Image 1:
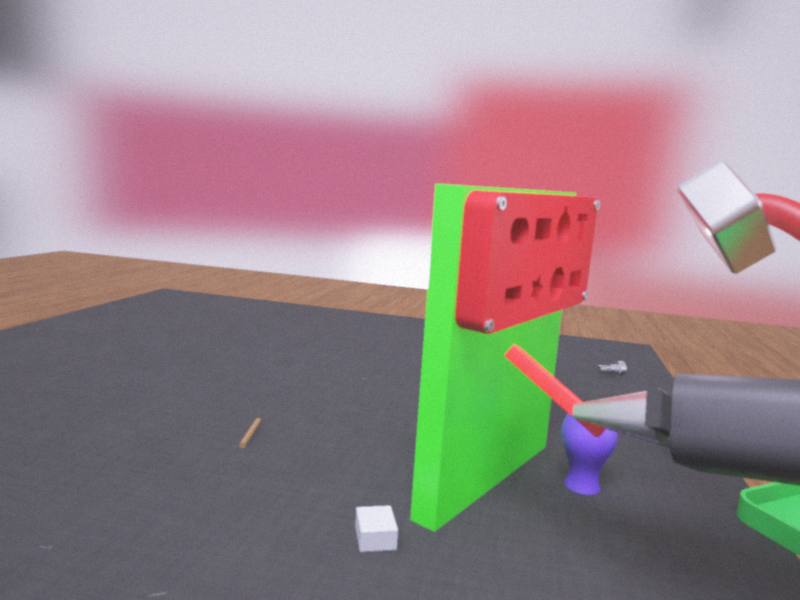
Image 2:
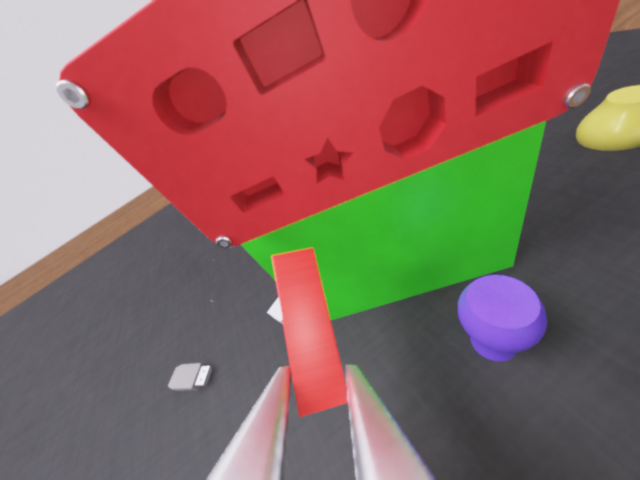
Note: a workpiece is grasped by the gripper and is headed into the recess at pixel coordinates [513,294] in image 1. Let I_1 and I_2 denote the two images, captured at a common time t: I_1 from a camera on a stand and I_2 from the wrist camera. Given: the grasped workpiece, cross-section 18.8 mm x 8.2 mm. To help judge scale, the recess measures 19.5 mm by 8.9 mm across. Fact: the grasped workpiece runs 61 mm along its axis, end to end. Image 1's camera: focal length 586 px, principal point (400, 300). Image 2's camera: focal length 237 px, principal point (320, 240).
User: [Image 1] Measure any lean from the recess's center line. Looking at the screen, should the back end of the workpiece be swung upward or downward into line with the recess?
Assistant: upward
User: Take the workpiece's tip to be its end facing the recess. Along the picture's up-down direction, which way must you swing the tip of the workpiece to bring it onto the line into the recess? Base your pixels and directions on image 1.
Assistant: Downward
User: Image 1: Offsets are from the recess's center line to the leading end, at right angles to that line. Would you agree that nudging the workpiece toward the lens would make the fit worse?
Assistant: No
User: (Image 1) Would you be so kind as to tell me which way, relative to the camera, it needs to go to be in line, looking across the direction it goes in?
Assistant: Toward the camera
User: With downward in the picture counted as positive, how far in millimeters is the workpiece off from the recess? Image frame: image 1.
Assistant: +30.7 mm
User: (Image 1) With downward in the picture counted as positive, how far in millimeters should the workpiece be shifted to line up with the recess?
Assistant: -30.7 mm
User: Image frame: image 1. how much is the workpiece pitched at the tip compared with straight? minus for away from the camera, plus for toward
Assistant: +5°
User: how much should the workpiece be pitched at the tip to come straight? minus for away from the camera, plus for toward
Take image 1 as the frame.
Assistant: -5°
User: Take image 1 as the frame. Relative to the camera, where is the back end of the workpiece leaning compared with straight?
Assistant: Away from the camera
